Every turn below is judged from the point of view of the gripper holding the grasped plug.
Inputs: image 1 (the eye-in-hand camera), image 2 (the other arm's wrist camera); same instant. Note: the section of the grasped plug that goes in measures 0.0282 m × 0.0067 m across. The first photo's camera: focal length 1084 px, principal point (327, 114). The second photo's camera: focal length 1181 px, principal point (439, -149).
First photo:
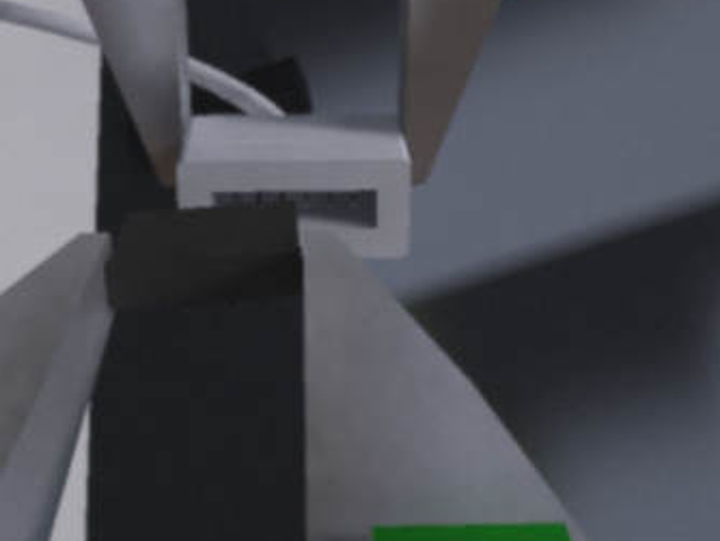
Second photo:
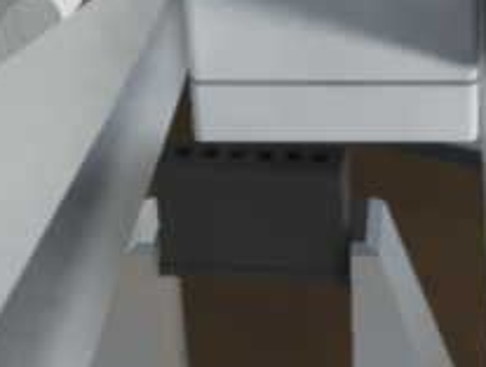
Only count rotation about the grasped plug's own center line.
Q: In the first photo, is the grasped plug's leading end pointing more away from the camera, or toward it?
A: Away
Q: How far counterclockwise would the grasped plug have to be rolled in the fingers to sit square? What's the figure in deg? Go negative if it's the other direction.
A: -4
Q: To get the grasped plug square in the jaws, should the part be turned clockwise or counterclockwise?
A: Clockwise
